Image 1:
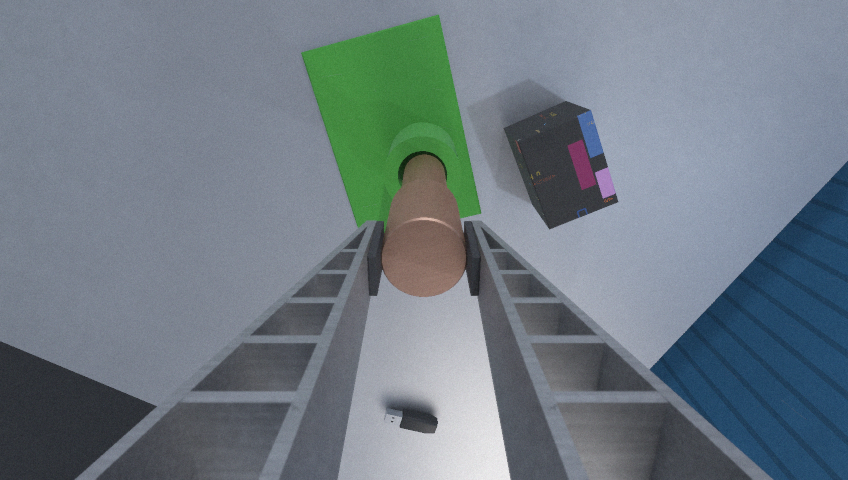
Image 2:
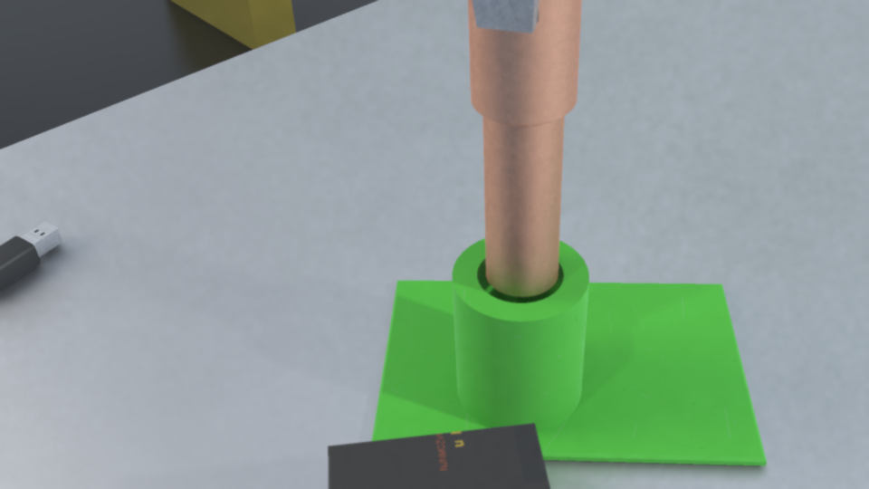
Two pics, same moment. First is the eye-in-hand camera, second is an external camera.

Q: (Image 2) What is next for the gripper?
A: It's lined up and straight, so guide it straight in.
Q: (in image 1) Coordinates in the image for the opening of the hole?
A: (422, 175)
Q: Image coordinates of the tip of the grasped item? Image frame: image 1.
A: (424, 174)
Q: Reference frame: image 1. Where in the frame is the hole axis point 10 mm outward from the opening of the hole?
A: (422, 181)
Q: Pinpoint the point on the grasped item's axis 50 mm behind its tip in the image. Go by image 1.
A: (424, 207)
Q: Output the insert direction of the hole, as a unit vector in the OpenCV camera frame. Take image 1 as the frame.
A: [0.00, -0.38, 0.93]
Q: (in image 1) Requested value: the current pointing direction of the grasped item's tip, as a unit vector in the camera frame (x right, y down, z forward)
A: [0.00, -0.38, 0.92]
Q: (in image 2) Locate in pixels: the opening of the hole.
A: (520, 274)
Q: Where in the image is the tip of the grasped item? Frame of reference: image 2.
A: (521, 272)
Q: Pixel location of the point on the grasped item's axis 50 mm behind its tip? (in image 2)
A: (523, 115)
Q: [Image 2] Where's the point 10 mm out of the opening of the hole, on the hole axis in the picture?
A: (520, 246)
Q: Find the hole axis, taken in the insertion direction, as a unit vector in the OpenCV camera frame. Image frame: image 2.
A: [0.04, 0.78, 0.62]
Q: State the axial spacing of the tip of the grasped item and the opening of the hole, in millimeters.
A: 1.4 mm
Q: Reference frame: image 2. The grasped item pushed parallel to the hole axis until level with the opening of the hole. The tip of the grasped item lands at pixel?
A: (521, 276)
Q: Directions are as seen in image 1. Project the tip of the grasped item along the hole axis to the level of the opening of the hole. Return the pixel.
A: (424, 174)
